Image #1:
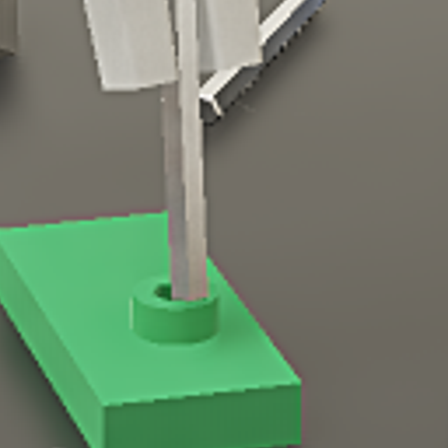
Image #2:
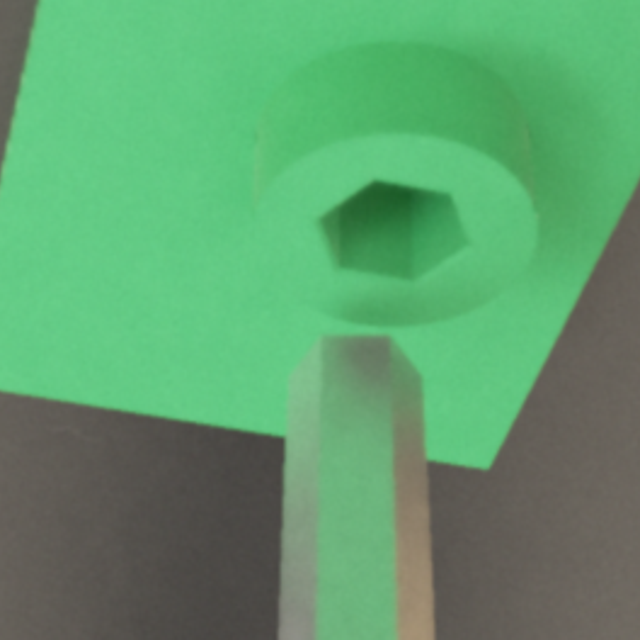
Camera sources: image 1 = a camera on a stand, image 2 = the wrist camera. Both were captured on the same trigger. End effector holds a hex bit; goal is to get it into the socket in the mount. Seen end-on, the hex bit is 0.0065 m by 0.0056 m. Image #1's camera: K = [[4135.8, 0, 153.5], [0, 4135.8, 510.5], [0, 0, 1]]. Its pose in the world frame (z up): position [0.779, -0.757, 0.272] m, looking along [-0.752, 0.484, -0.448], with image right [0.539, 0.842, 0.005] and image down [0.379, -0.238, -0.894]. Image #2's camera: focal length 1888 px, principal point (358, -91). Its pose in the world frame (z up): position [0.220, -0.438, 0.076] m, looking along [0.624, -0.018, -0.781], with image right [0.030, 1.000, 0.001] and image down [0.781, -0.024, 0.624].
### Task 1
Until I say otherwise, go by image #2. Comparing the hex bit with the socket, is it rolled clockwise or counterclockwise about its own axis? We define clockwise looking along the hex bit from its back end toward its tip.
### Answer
counterclockwise
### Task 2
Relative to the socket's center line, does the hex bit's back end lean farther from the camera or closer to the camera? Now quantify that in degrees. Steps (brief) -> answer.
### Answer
If it were straight, the hex bit would be seen about 52° from end-on
It's seen about 46° from end-on
Its back end leans 52 - 46 = 6° closer to the camera, so its tip points farther from the camera
Answer: closer, 6 degrees
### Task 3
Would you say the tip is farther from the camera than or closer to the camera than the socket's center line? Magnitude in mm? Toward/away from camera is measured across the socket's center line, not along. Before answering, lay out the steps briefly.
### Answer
Image #2: tip at (355, 370), socket at (394, 235)
Image #1: tip at (189, 296), socket at (175, 291)
Let g be the gap along the axis, d the offset away from image #2's camera, and s the offset to the right in image #2
s ≈ -1.9 mm
In image #2 it looks 6.4 mm out along the axis: 0.75 g + 0.66 d + 0.01 s = 6.4
In image #1 it looks -0.7 mm out along the axis: 0.92 g - 0.34 d + 0.21 s = -0.7
Solving: g = 2.3 mm, d = 7.1 mm
Answer: farther, 7.1 mm
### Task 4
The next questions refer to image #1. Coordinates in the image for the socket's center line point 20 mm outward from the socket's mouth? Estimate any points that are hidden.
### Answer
(176, 170)
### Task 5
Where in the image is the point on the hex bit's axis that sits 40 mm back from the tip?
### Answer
(177, 41)
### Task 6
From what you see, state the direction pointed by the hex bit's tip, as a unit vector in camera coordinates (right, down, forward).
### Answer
[0.05, 0.93, 0.36]
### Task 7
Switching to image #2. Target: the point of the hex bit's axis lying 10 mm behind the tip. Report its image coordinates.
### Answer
(356, 540)
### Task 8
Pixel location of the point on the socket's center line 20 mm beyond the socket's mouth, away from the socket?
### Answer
(402, 628)
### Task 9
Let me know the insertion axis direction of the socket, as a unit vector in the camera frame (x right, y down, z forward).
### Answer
[0.00, -0.62, 0.78]
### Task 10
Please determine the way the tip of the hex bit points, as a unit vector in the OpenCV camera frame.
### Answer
[0.00, -0.54, 0.84]
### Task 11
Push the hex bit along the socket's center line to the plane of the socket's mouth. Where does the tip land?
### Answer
(355, 333)
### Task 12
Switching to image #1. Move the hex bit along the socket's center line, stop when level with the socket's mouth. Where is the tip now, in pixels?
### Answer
(189, 310)
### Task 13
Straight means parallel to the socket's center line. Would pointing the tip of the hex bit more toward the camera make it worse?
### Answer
Yes
